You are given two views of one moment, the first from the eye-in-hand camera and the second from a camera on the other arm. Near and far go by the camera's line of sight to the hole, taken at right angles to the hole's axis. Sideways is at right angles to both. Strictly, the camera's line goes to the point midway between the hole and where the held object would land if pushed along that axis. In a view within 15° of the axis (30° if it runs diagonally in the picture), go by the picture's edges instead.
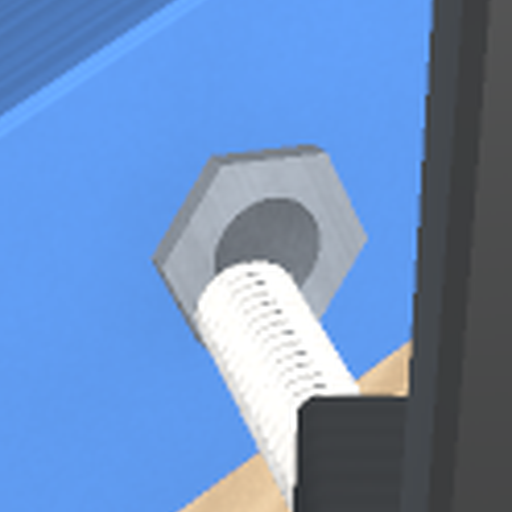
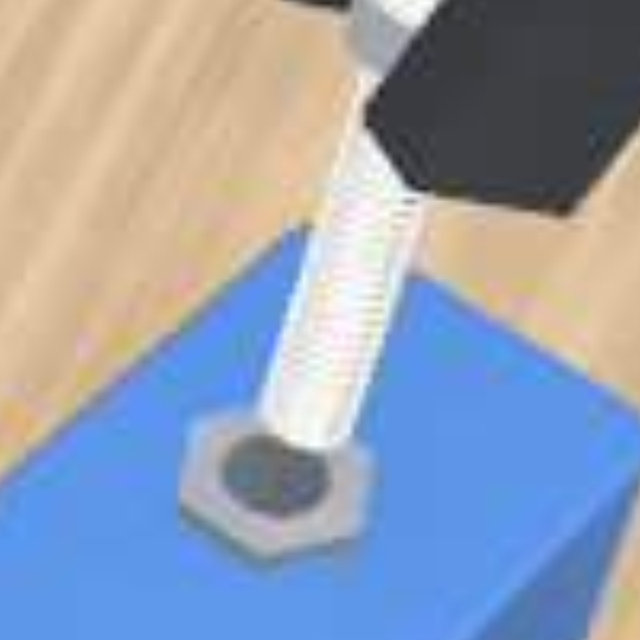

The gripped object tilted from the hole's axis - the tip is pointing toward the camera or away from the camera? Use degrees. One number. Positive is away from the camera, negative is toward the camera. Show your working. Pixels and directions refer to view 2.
If it were straight, the gripped object would be seen about 42° from end-on
It's seen about 53° from end-on
Its back end leans 53 - 42 = 11° away from the camera, so its tip points toward the camera
=> -11
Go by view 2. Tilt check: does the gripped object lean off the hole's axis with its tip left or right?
left
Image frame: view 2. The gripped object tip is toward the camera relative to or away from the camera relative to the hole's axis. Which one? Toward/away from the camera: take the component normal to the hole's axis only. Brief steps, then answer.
View 2: tip at (303, 422), hole at (275, 475)
View 1: tip at (245, 304), hole at (267, 253)
Let g be the gap along the axis, d the offset away from view 2's camera, and s the offset to the right in view 2
s ≈ 1.3 mm
In view 2 it looks 4.7 mm out along the axis: 0.66 g + 0.75 d = 4.7
In view 1 it looks 4.0 mm across the axis (down is positive): 0.99 d + 0.16 s = 4.0
Solving: g = 2.8 mm, d = 3.8 mm
=> away
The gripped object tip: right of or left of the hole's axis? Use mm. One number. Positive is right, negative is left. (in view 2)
1.3
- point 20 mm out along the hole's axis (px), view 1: (409, 370)
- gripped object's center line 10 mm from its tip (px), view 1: (288, 382)
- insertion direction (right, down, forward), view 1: [-0.44, -0.32, 0.84]
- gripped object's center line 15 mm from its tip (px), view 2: (351, 275)
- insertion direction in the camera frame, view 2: [-0.04, 0.58, 0.82]
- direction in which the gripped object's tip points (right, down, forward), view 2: [-0.16, 0.70, 0.70]
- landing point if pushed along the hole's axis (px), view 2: (298, 444)
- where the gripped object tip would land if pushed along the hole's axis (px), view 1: (228, 289)
